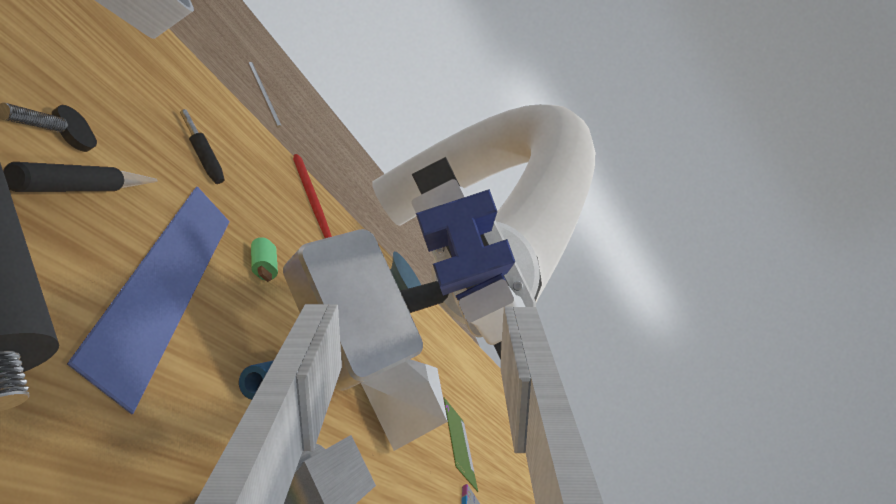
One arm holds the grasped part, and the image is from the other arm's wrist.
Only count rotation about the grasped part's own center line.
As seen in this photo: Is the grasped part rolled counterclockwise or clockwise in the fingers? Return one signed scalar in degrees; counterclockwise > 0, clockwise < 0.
-7
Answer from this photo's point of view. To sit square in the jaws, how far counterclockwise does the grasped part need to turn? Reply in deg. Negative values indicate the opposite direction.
7
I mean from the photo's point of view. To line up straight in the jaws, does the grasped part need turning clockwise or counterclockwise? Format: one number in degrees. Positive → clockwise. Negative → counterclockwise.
-7
